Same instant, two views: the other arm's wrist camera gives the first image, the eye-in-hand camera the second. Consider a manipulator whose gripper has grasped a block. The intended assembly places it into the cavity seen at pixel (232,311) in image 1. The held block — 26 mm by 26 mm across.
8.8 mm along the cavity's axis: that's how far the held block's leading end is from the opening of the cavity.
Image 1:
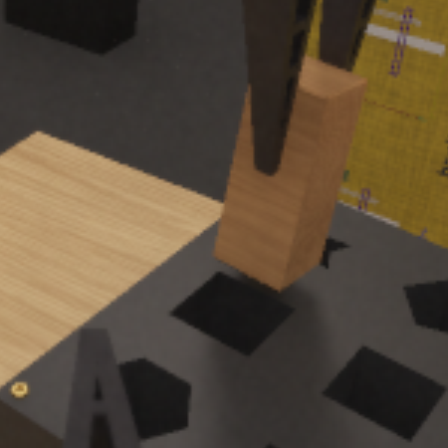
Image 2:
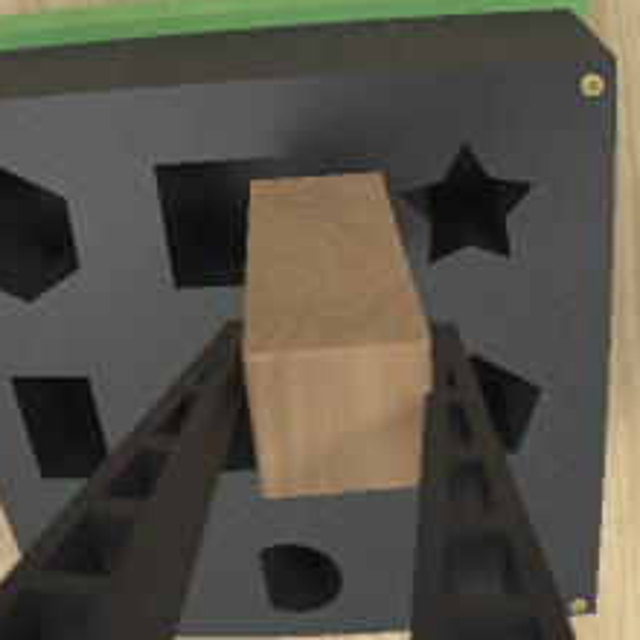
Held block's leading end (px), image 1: (266, 261)
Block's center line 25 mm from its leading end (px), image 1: (282, 195)
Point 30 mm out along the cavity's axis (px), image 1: (245, 235)
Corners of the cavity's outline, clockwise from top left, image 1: (168, 313), (218, 271), (296, 309), (248, 357)
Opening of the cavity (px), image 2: (230, 224)
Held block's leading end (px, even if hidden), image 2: (319, 233)
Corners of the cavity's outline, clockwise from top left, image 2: (153, 164), (291, 155), (306, 282), (174, 289)
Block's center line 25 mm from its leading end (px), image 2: (325, 290)
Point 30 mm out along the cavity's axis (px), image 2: (209, 289)
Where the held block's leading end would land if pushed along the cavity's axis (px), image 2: (321, 216)
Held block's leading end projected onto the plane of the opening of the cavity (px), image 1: (262, 282)
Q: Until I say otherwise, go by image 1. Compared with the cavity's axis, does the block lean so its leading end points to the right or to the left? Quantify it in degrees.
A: 2.6° left
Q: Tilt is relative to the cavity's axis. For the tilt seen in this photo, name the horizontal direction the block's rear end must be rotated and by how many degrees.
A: Left, 2.6°
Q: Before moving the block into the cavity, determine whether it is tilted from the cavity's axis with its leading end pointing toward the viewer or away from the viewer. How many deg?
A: 5.1° toward
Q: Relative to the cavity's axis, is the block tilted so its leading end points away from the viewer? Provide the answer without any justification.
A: No
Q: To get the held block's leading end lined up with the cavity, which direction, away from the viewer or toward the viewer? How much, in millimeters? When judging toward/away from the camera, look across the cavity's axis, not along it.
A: 18.2 mm toward
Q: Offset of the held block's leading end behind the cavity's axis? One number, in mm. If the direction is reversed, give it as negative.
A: 18.2
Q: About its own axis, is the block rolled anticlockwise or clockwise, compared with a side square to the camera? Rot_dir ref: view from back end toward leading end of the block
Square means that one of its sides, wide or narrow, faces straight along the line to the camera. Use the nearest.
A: Clockwise
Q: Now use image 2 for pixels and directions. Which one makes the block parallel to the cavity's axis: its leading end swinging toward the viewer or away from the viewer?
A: Toward
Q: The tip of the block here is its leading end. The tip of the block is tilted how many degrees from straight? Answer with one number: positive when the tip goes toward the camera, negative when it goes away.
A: -1.6°
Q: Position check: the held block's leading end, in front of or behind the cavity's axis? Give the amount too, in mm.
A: 6.8 mm in front
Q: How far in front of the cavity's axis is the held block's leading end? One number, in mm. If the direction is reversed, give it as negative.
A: 6.8
